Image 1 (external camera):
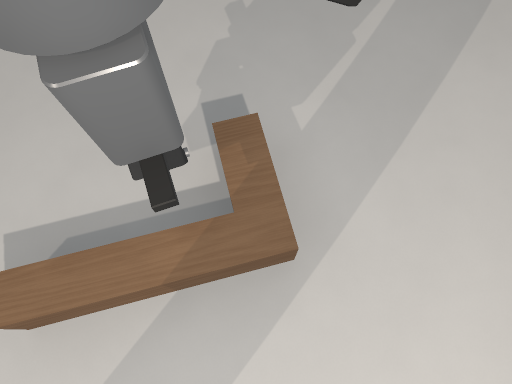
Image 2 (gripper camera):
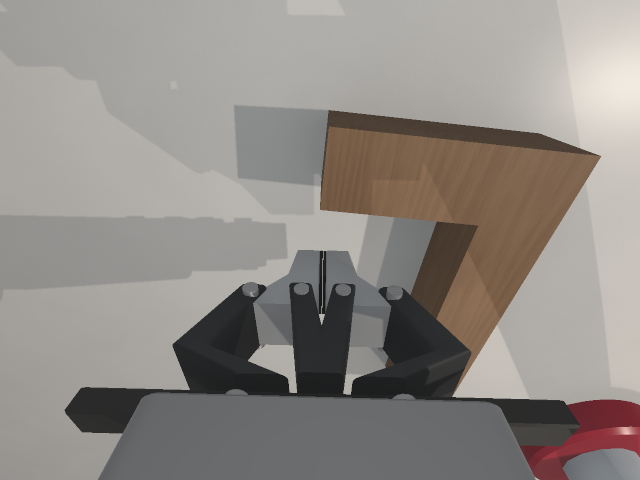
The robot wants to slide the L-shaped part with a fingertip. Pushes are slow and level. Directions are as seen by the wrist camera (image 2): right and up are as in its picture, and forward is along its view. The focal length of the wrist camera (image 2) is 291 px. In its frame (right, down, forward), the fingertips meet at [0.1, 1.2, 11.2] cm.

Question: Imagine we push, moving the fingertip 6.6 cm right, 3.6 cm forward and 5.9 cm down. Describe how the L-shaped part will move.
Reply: It slides, and turns counterclockwise by about 20° (seen from above).

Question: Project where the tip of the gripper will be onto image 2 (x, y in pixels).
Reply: [452, 378]

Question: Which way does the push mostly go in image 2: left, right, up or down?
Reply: right

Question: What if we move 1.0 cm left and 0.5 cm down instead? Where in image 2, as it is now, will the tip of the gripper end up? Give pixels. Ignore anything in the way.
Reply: [295, 281]
